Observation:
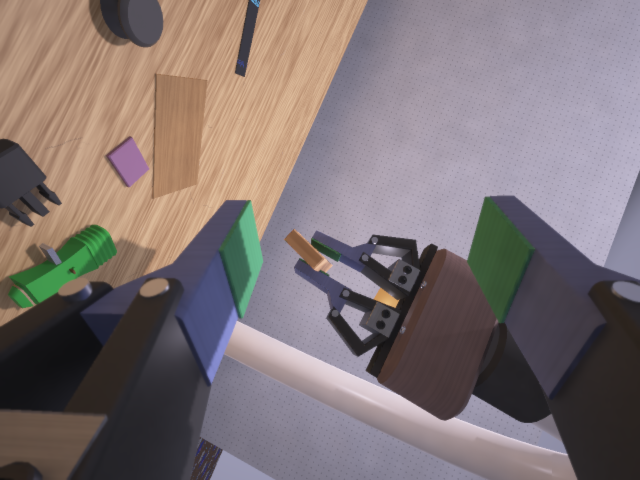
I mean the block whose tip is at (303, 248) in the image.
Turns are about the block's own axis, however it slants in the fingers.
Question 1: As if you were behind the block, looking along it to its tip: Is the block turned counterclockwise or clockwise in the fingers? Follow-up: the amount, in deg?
16° counterclockwise
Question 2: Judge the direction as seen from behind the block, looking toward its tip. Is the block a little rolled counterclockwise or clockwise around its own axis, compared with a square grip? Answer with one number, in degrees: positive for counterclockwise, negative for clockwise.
16
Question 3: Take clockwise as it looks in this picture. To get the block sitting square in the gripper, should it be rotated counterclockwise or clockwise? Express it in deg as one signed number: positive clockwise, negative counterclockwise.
-16
